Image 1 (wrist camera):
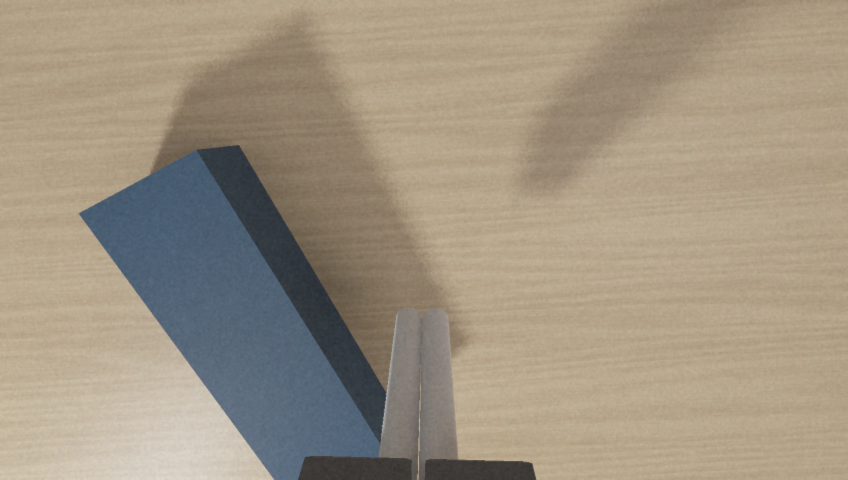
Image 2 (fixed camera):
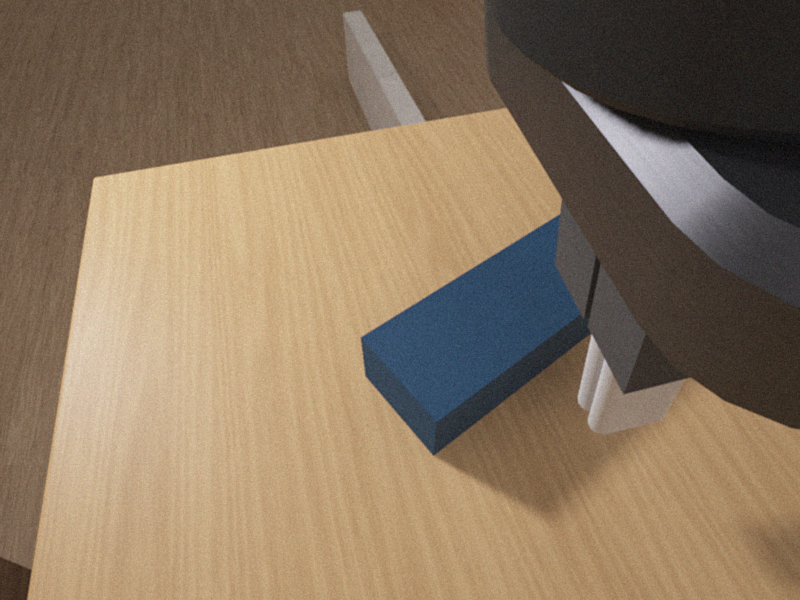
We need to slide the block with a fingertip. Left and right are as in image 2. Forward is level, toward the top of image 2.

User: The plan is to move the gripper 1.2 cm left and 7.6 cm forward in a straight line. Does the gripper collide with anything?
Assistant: No.
